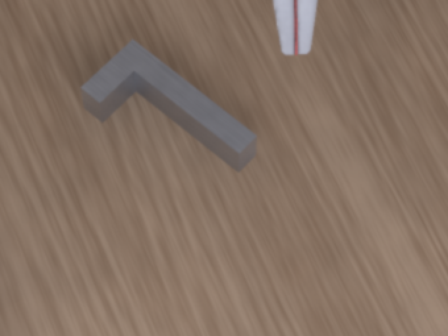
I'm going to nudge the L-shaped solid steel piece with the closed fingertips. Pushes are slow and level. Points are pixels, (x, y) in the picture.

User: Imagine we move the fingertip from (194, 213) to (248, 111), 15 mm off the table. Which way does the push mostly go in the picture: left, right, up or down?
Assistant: up

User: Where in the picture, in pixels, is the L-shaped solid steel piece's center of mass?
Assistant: (167, 101)

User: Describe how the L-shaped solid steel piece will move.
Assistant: It slides, and turns counterclockwise by about 35° (seen from above).
